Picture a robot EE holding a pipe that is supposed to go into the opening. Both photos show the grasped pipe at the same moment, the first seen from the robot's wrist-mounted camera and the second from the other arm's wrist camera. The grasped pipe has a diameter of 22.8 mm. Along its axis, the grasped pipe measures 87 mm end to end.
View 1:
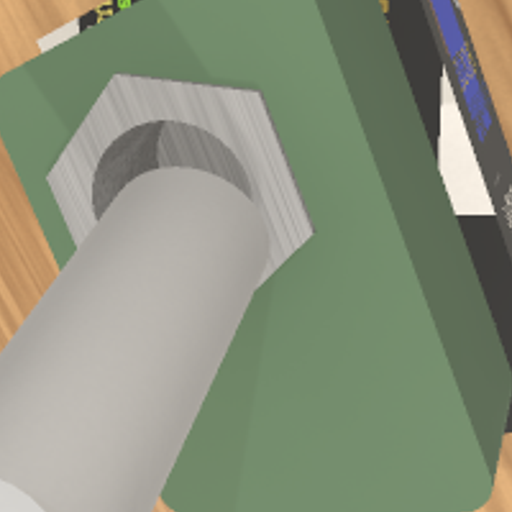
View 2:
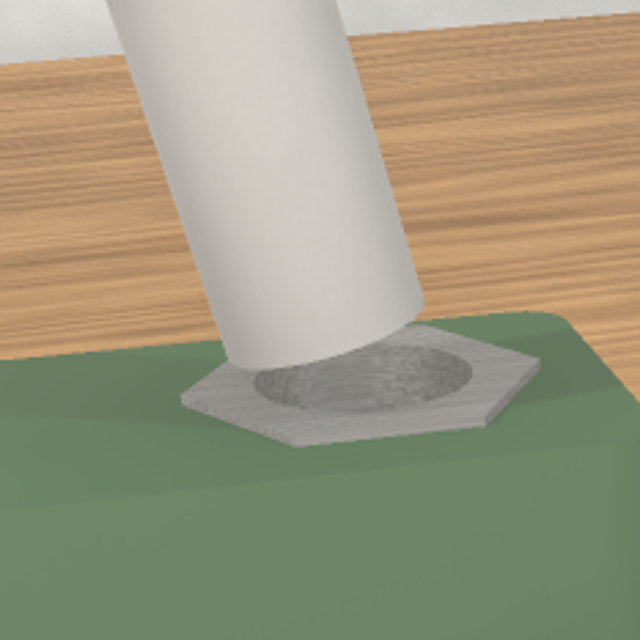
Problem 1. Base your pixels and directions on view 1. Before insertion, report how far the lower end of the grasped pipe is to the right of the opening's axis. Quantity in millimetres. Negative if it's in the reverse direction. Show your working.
Tip at [185, 238], opening at [167, 203]
Gap along the axis ≈ 7.3 mm
Pushed straight in, it lands at [203, 221]
Its miss has a component of 38.8 px to the right
Scale that way ≈ 6.65 px/mm
Offset = 38.8 / 6.65 = 5.8 mm
Answer: +5.8
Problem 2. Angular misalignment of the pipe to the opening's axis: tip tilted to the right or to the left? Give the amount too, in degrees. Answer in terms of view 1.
Left, 5°
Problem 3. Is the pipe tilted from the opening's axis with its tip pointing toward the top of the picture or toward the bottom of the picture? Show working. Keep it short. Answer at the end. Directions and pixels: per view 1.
Tip at [185, 238]
30 mm back along its center line: [104, 373]
If it were straight, that would be at [89, 325]
The difference has a component of 43.8 px toward the bottom of the picture
At about 7.16 px/mm, that's 43.8 / 7.16 = 6.1 mm
Its tail end leans asin(6.1 / 30) = 12° that way, so its tip points toward the top of the picture
Answer: Up
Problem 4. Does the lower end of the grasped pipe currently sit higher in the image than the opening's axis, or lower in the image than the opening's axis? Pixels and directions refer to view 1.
Lower
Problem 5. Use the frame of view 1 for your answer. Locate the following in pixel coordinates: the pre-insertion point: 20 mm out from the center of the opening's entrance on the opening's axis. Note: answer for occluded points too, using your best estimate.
[109, 249]
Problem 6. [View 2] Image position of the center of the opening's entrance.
[363, 376]
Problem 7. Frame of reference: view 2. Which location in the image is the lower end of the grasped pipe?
[326, 328]
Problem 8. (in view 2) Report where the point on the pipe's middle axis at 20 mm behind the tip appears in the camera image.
[270, 154]
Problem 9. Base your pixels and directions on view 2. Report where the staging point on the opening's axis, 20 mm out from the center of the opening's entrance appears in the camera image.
[350, 203]
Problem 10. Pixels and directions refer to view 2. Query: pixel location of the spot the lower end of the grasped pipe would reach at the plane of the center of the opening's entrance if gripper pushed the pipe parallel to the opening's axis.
[331, 391]
